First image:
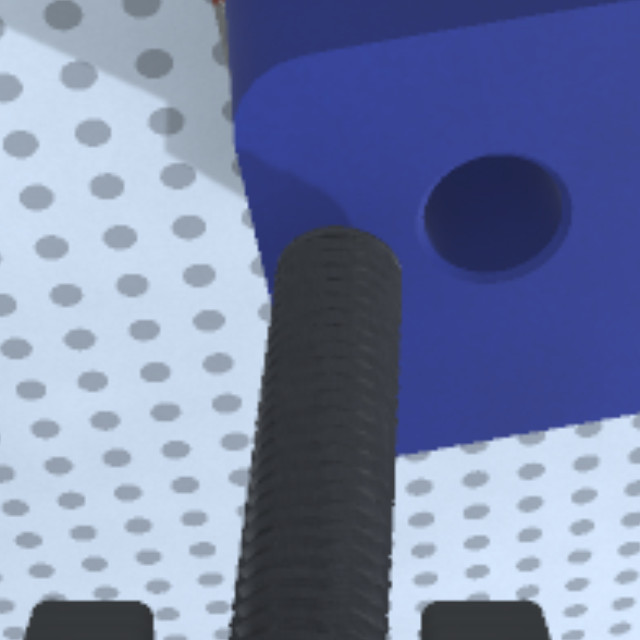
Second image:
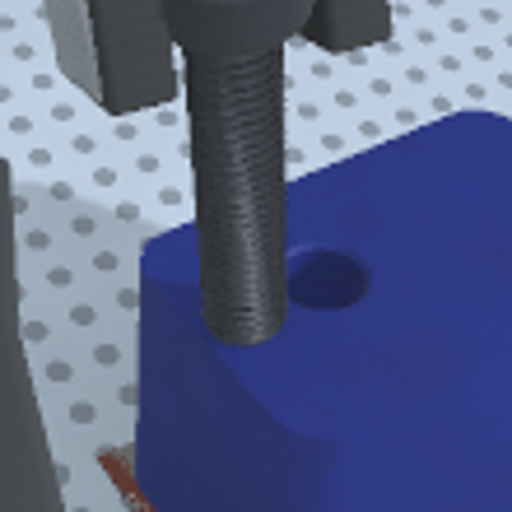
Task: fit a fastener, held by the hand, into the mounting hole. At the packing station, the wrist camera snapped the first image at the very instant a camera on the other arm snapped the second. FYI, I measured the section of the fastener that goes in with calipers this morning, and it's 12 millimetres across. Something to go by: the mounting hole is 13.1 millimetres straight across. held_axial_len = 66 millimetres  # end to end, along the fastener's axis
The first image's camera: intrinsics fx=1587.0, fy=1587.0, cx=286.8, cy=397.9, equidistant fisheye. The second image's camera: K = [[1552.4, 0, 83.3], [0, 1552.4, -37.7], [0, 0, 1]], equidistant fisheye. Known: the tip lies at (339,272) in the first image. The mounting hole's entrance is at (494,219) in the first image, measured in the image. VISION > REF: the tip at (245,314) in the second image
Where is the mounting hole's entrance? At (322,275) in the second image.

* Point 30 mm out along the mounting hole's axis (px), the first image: (557,433)
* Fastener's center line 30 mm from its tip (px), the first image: (318,522)
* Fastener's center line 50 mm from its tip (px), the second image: (233,50)
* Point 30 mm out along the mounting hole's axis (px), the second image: (341,108)
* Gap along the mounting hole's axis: 1.4 mm
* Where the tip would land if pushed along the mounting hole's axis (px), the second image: (244,321)
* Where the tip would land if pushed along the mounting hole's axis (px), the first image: (338,263)
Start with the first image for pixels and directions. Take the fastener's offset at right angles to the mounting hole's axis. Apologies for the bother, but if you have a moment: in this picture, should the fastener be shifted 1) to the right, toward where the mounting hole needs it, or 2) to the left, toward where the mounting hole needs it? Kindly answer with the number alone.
1
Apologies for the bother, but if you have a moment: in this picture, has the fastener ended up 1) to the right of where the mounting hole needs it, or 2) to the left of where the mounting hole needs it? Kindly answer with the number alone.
2
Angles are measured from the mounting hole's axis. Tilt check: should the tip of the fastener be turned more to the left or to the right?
left
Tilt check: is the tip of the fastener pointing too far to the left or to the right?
right
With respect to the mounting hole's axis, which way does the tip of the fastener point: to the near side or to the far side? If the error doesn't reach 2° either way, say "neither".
Near side
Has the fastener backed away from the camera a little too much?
Yes
